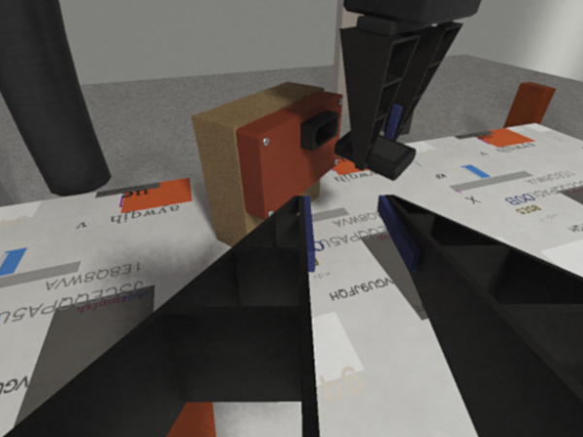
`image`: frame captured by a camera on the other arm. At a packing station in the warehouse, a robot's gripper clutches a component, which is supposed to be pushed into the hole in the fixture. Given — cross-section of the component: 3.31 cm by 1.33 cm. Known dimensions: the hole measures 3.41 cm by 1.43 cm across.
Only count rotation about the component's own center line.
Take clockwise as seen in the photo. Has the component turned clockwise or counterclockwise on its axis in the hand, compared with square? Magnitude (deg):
10 degrees counterclockwise
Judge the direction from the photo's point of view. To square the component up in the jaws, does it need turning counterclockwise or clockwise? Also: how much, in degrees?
10 degrees clockwise
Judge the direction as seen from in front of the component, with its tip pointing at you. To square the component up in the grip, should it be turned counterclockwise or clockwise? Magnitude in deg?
10 degrees counterclockwise
